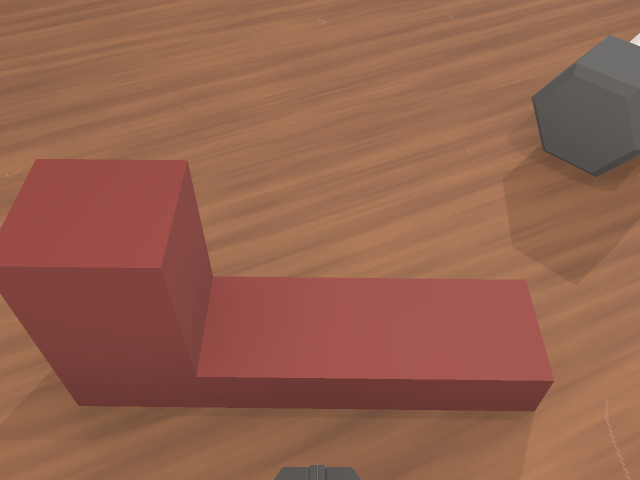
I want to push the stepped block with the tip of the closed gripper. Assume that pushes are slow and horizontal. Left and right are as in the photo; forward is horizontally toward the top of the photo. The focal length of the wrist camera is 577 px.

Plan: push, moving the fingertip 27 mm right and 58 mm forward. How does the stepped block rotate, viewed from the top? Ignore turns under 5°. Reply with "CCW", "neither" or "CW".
CCW

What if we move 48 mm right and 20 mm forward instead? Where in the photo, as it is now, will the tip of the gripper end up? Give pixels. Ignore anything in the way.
(498, 402)
